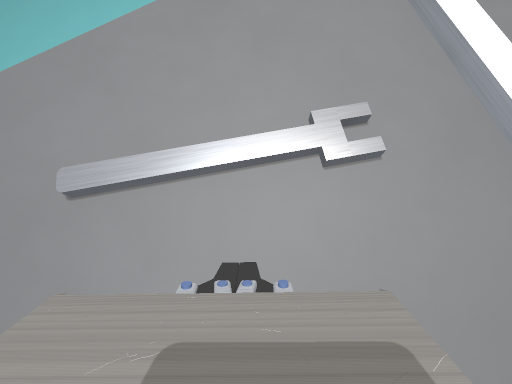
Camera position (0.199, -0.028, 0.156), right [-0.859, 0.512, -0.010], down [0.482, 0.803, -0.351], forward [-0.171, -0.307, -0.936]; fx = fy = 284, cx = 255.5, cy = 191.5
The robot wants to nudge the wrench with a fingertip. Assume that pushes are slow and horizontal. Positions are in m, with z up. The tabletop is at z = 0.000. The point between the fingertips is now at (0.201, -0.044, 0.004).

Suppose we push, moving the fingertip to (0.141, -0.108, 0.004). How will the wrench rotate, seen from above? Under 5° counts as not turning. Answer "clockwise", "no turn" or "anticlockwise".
anticlockwise
